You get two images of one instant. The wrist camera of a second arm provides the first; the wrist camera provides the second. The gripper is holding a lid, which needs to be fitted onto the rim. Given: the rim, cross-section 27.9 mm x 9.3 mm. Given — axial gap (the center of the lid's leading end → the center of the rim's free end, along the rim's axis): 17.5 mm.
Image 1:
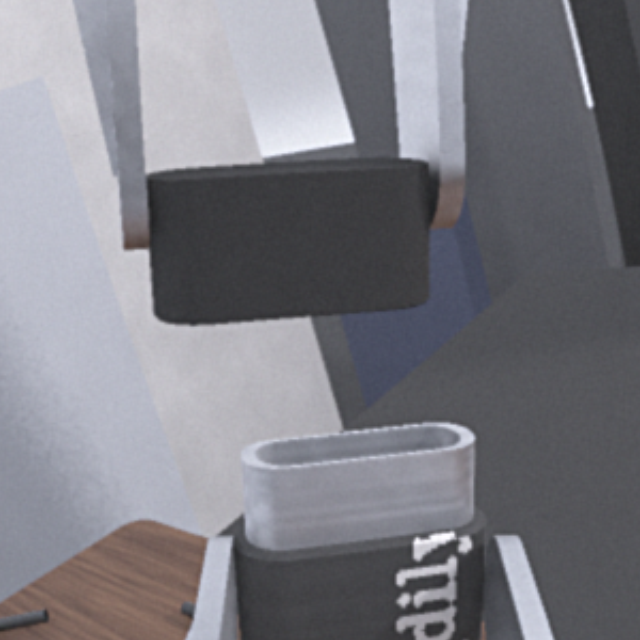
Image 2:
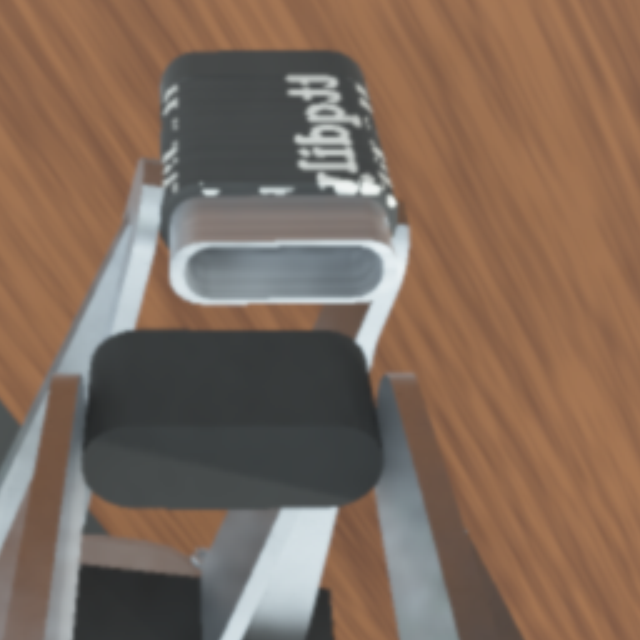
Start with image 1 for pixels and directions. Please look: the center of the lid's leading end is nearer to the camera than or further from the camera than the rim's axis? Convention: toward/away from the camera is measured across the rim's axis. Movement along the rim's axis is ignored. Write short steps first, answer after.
Image 1: leading end at x=292, y=305, rim at x=359, y=444
Image 2: leading end at x=228, y=370, rim at x=284, y=272
Let g be the gap along the axis, d the offset away from image 1's camera, and s the offset to the right in image 1
s ≈ -7.1 mm
In image 1 it looks 15.5 mm out along the axis: 0.93 g + 0.36 d + 0.01 s = 15.5
In image 2 it looks 10.1 mm out along the axis: 0.6 g - 0.75 d + 0.27 s = 10.1
Solving: g = 17.5 mm, d = -2.0 mm
Final answer: Nearer
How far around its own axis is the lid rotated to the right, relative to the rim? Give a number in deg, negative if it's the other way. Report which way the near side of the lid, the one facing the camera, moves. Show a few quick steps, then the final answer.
Across its leading end, its midline runs from x=154, y=316 to x=425, y=295
Matched to the rim, that would run from x=154, y=317 to x=425, y=294
So it's rolled about 1° to the left
Final answer: -1
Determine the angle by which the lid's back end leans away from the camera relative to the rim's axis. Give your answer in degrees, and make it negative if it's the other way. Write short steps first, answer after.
Leading end at x=292, y=305
10 mm back along its center line: x=289, y=216
If it were straight, that would be at x=289, y=216
The difference has a component of 0.0 px further from the camera
At about 1.39 px/mm, that's 0.0 / 1.39 = 0.0 mm
Its back end leans asin(0.0 / 10) = 0° that way
Final answer: 0
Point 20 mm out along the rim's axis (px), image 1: x=355, y=277
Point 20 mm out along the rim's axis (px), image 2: x=296, y=381
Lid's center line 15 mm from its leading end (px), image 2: x=233, y=466
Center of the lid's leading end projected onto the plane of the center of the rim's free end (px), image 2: x=224, y=276
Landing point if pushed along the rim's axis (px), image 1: x=298, y=452
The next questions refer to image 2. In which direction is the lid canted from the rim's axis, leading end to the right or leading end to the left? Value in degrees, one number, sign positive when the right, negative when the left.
0
